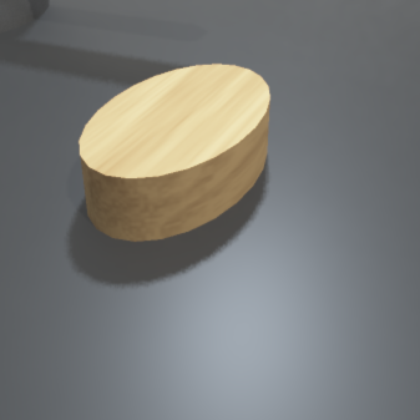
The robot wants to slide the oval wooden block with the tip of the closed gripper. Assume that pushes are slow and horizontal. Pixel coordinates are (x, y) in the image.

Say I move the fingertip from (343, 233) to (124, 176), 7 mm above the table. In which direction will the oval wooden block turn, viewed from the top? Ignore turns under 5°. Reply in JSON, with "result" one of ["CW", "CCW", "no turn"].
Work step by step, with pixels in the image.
In the image, it goes mostly left.
The center of mass is at (181, 140). Projected to the push's height, it's at (182, 151).
The push's line passes below the center of mass.
Pushing left, below the center of mass, turns it clockwise.
Answer: {"result": "CW"}
